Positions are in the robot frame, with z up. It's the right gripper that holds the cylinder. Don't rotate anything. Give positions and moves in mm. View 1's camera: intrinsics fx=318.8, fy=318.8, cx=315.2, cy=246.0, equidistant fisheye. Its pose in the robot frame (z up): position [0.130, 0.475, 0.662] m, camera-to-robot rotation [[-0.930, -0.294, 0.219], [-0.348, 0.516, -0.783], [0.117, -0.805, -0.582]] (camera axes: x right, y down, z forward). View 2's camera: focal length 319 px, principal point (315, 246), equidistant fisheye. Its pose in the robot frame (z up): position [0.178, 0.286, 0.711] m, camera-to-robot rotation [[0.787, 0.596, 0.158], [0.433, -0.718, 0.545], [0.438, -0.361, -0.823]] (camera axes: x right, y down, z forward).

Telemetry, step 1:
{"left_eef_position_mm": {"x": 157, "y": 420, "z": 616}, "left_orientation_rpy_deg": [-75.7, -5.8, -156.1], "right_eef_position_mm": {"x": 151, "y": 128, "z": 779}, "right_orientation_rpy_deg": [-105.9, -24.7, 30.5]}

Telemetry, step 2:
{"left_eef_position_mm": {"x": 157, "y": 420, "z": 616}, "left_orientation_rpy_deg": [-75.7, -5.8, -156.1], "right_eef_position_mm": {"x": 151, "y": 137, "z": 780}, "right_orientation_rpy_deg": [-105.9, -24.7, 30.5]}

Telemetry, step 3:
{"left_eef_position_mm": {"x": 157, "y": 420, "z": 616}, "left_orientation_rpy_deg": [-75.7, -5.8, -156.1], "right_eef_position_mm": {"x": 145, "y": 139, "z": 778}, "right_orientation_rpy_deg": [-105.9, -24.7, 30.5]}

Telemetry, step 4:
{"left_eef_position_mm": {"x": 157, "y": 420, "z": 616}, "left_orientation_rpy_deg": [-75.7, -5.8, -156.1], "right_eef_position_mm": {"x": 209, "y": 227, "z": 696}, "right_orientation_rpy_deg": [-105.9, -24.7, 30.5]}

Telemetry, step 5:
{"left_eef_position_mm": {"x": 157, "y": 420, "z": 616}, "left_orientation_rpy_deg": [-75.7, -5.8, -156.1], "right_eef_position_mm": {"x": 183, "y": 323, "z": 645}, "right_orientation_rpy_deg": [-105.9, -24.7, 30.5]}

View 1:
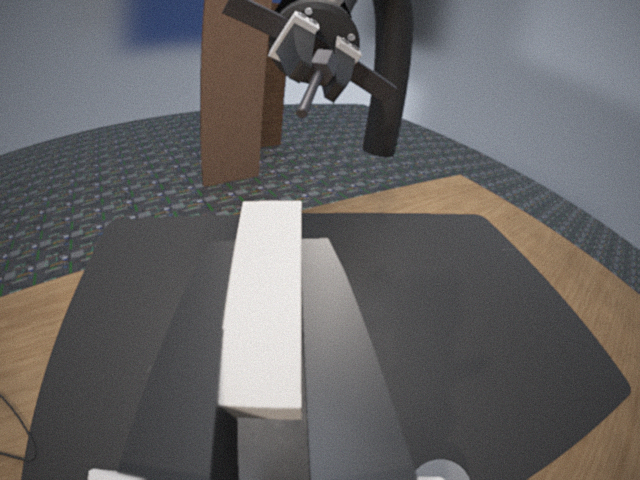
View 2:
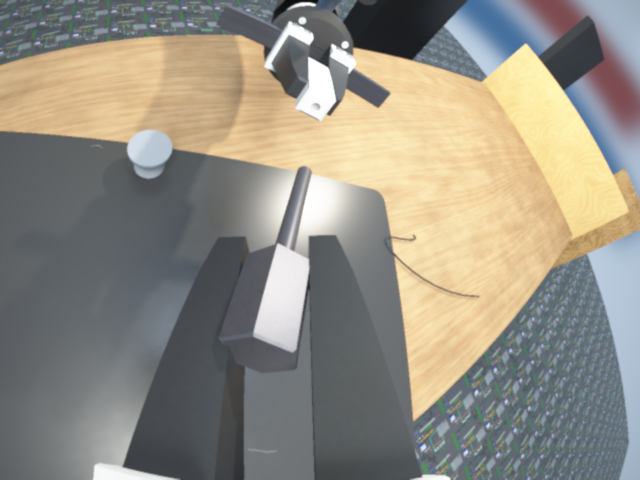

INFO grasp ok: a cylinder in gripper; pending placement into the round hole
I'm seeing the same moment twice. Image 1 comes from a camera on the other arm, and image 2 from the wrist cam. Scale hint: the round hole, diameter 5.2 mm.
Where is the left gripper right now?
{"x": 157, "y": 420, "z": 616}
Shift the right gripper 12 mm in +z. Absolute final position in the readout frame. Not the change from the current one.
{"x": 183, "y": 323, "z": 657}
